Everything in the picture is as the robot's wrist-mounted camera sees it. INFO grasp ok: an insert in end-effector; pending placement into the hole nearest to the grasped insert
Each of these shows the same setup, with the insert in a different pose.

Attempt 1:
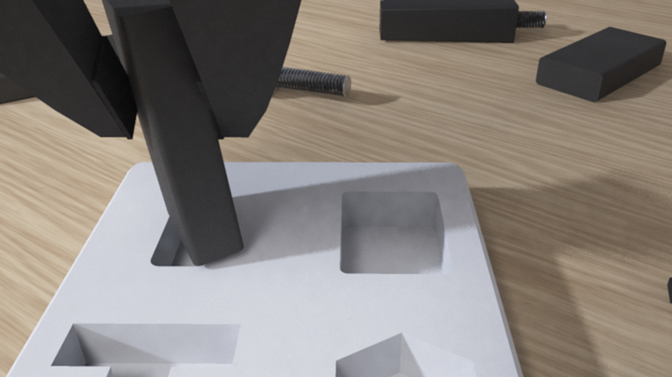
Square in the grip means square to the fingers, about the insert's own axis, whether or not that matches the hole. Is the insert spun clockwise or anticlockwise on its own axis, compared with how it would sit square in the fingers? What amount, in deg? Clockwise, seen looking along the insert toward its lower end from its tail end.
28° anticlockwise

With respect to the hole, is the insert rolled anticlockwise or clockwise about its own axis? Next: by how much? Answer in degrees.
28° anticlockwise

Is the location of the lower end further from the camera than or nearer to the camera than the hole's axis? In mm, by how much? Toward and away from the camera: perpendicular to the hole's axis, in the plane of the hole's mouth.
3 mm nearer

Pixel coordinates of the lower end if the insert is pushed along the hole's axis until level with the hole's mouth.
x=204, y=233

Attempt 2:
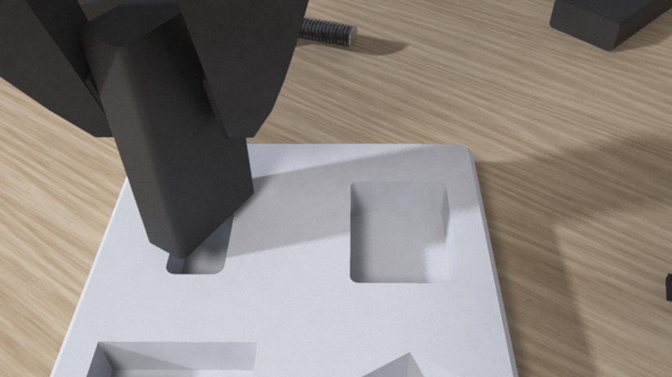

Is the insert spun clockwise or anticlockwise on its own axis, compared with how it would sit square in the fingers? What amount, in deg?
32° clockwise

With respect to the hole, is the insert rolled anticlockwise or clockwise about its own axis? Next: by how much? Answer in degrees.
32° clockwise

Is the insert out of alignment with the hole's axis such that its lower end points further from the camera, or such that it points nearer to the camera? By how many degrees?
0°

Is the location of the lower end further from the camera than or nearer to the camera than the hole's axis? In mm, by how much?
2 mm further

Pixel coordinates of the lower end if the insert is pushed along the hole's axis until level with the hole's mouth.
x=205, y=222

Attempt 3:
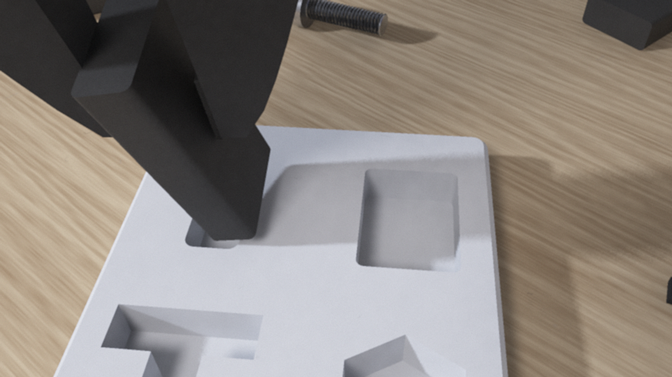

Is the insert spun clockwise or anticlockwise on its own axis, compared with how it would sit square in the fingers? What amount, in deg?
5° clockwise

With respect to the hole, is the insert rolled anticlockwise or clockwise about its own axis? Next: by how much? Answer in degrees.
1° clockwise

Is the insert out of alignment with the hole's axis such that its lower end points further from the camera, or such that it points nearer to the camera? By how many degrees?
8° further

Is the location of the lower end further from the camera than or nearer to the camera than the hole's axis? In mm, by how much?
4 mm nearer

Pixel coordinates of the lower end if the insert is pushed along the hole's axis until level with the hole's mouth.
x=245, y=208

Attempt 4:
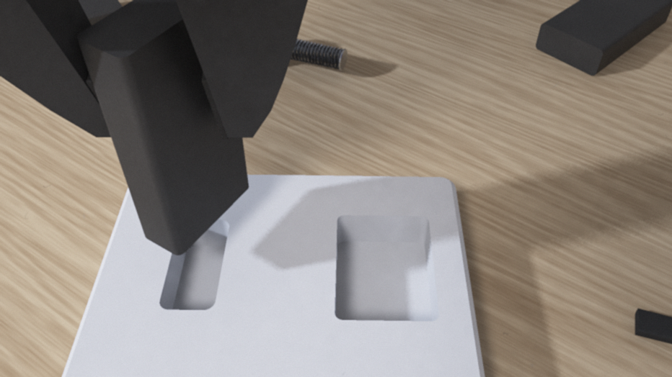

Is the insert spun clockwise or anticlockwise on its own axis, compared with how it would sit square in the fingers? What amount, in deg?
31° clockwise

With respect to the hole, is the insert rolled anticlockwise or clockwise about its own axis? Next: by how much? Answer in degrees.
31° clockwise

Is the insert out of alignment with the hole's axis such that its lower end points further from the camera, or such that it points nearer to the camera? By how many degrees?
2° further

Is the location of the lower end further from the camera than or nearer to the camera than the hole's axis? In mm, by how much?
6 mm further

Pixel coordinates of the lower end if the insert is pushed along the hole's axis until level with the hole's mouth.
x=207, y=245
